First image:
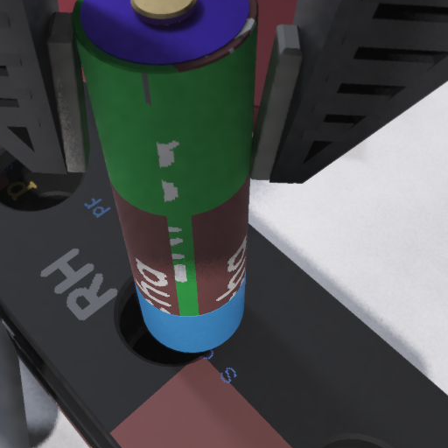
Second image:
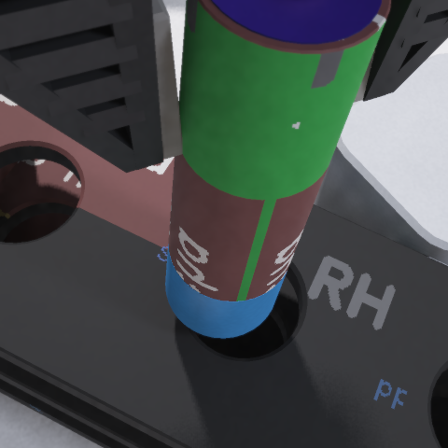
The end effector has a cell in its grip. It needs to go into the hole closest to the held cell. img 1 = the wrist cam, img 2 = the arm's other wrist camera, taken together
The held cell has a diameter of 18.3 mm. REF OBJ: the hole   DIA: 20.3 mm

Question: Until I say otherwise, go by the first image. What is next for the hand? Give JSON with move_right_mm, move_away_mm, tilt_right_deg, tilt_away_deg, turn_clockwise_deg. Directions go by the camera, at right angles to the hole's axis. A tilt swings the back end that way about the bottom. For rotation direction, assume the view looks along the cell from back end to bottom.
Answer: {"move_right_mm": -3.8, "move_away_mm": 1.5, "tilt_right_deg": 3, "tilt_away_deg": 1, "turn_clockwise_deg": 0}
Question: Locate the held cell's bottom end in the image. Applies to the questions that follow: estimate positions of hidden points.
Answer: (192, 304)
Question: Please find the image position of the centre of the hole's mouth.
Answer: (171, 310)
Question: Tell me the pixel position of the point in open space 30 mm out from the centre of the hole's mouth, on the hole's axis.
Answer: (169, 220)
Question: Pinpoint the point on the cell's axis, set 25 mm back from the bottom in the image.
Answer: (185, 228)
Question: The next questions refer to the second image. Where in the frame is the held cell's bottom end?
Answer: (221, 284)
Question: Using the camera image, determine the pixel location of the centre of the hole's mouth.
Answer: (244, 297)
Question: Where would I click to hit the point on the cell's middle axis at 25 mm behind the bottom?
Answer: (239, 206)
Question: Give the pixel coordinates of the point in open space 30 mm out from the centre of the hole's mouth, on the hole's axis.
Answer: (260, 213)
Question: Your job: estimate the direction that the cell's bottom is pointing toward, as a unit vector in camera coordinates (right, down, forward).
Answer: [-0.17, 0.60, 0.78]
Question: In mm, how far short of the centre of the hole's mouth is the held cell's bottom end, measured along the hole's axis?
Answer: 5.6 mm
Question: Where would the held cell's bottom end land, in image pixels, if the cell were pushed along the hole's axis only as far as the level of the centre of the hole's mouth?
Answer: (220, 297)
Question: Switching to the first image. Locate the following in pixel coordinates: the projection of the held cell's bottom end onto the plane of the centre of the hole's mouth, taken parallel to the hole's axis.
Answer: (192, 317)
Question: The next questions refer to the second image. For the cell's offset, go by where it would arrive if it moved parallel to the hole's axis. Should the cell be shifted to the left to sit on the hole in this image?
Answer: No
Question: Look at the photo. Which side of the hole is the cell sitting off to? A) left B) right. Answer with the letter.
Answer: A
